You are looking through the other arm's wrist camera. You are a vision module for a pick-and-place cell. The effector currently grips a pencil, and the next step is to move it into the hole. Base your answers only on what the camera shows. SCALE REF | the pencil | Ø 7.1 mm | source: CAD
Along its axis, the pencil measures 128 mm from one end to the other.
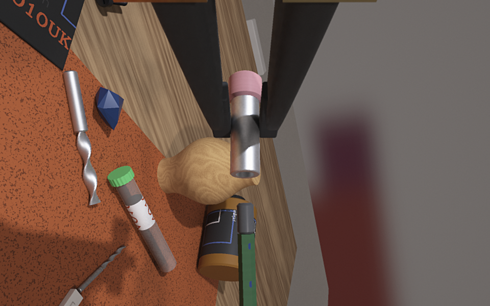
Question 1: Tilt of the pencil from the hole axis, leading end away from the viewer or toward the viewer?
Toward
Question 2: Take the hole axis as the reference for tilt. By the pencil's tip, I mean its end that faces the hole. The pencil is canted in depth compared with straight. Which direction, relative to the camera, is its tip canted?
Toward the camera
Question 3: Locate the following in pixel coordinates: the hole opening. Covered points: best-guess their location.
(245, 174)
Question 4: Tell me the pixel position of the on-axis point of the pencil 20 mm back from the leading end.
(246, 251)
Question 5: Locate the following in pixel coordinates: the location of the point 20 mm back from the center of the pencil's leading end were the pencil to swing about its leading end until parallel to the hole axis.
(245, 251)
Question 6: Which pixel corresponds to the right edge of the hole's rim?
(254, 174)
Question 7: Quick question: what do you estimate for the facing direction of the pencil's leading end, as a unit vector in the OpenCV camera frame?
[-0.03, -0.99, 0.10]
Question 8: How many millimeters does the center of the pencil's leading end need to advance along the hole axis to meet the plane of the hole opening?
12.4 mm
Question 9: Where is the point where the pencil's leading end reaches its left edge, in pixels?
(238, 203)
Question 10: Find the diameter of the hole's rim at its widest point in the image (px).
18
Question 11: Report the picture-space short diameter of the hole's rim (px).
5
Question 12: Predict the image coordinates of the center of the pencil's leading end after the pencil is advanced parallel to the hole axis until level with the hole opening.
(245, 174)
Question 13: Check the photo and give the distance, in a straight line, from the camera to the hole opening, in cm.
15.4 cm
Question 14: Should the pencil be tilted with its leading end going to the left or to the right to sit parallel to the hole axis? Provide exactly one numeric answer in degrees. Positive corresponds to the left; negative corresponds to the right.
-2
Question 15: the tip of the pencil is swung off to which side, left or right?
left
